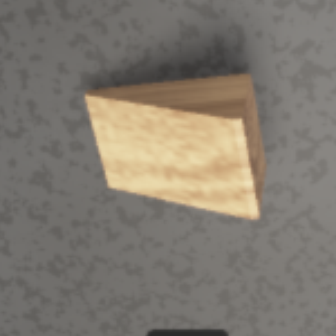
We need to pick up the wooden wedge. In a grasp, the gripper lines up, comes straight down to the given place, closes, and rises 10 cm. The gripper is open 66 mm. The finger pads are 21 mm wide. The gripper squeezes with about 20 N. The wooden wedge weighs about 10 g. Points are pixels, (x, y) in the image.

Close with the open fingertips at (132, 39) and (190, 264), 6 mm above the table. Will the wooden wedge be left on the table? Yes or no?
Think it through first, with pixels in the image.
Way in: clear.
The fingers overlap it by 13 mm from their tips.
Width at the pads: 27 mm
Once gripped, the pads press on it head-on.
Weight: about 10 g
Center of mass: (195, 143), 9 mm horizontally from the middle of where it's gripped
The pads can hold that.
Answer: No
